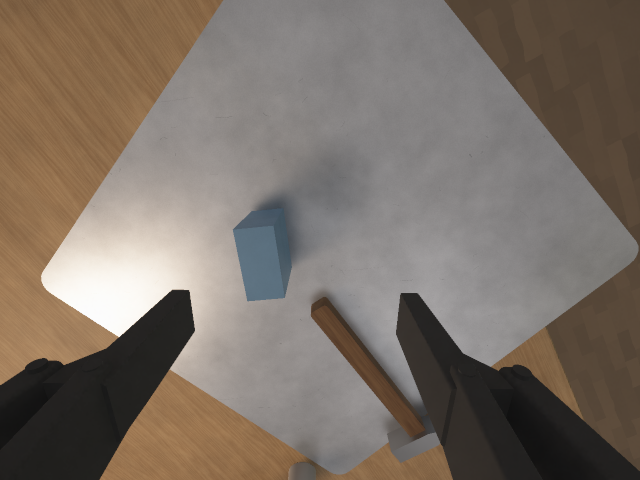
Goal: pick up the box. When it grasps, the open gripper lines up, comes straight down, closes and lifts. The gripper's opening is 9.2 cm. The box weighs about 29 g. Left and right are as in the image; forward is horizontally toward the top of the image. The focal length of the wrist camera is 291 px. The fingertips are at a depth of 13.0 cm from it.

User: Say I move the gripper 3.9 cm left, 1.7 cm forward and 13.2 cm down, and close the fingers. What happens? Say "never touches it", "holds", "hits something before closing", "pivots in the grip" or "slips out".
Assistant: holds

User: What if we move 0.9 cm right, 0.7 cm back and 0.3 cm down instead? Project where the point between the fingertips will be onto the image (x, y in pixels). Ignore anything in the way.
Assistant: (314, 323)

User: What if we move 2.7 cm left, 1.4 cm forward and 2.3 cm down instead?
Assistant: (245, 263)

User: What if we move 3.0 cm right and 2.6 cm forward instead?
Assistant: (366, 258)

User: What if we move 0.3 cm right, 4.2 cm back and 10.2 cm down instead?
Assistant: (310, 288)
